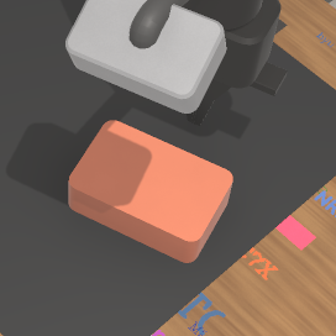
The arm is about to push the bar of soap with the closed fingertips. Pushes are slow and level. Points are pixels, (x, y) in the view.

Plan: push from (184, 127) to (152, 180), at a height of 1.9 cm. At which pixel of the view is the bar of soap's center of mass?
(149, 190)

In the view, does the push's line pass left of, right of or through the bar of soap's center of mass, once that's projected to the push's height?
Through it

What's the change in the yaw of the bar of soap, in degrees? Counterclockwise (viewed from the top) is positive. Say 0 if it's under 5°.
0
